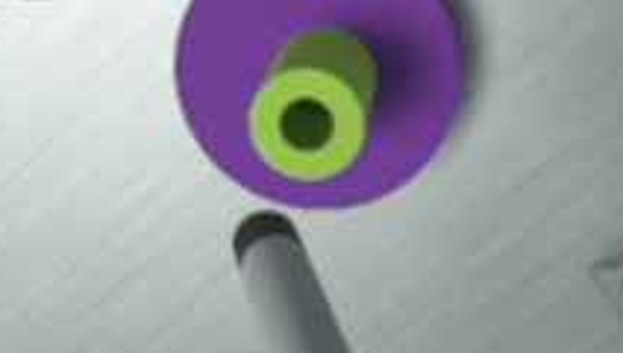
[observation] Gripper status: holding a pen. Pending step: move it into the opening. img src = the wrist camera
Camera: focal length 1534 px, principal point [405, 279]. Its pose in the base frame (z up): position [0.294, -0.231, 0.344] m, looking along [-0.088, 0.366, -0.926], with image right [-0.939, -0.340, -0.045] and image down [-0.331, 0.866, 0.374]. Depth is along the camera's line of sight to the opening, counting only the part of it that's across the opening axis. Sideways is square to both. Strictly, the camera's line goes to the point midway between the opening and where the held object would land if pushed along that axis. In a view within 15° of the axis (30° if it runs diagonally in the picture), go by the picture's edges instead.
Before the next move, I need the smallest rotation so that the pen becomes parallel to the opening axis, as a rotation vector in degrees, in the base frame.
[-4, 14, 0]
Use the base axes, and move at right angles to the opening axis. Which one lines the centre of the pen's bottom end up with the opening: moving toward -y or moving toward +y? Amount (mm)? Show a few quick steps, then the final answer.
Move to the right ≈ -0.1 mm, along [-1.00, 0.02, 0.00]
Move away from the viewer ≈ 5.8 mm, along [0.02, 1.00, 0.00]
y: -0.1 × 0.02 + 5.8 × 1.0 = 5.8 mm
=> 5.8 mm +y
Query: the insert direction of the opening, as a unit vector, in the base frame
[0.00, 0.00, -1.00]
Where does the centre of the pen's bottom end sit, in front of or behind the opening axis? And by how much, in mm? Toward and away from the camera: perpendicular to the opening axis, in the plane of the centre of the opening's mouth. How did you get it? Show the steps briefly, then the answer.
Leading end at [264, 238], opening at [306, 124]
Gap along the axis ≈ 78.9 mm
Pushed straight in, it lands at [316, 98]
Its miss has a component of 28.0 px toward the viewer
Scale that way ≈ 4.86 px/mm
Offset = 28.0 / 4.86 = 5.8 mm
=> 5.8 mm in front
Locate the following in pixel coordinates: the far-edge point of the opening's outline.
[297, 149]
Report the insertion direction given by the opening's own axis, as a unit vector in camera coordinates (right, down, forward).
[0.05, -0.37, 0.93]
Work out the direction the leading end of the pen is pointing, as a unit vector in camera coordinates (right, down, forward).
[-0.22, -0.38, 0.90]
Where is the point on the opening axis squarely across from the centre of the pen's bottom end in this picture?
[251, 271]
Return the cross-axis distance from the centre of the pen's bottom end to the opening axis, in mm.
5.8
